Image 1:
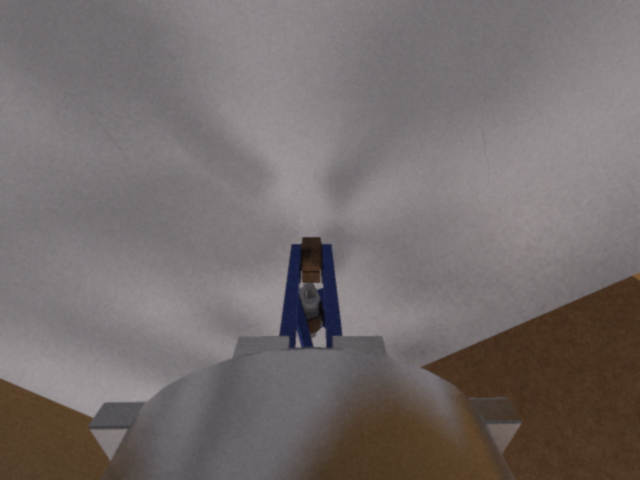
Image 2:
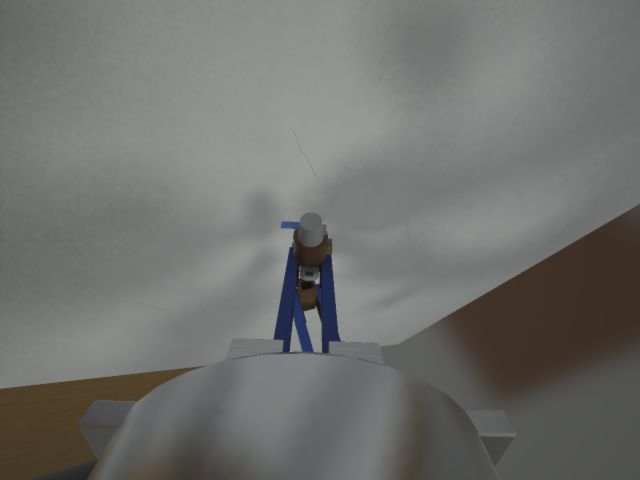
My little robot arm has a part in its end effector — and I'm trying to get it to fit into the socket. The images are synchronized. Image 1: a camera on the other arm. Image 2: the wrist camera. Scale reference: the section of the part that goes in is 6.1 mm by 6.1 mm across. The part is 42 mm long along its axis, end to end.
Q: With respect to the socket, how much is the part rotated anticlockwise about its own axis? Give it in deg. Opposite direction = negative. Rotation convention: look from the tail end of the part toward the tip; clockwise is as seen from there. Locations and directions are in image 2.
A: -19
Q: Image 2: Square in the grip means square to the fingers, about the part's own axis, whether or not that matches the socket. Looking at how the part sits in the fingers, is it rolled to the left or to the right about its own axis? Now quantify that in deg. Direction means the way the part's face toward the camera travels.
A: 0°
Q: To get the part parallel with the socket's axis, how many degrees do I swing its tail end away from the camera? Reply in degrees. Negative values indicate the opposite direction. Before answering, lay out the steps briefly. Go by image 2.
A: Tip at x=309, y=276
30 mm back along its center line: x=310, y=240
If it were straight, that would be at x=310, y=241
The difference has a component of 0.7 px further from the camera
At about 1.62 px/mm, that's 0.7 / 1.62 = 0.4 mm
Its tail end leans asin(0.4 / 30) = 1° that way, so its tip points nearer to the camera
Answer: -1
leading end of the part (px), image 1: x=309, y=286
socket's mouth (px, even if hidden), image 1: x=311, y=276
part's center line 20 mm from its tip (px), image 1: x=309, y=309
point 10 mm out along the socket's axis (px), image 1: x=311, y=289
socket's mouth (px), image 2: x=306, y=283
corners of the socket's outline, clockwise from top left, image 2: x=299, y=280, x=310, y=277, x=314, y=287, x=302, y=290
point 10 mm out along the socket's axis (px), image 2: x=307, y=273
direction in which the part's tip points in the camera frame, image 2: [-0.05, 0.67, 0.74]
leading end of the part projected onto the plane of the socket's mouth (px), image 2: x=309, y=283
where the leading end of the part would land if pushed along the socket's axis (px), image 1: x=309, y=277
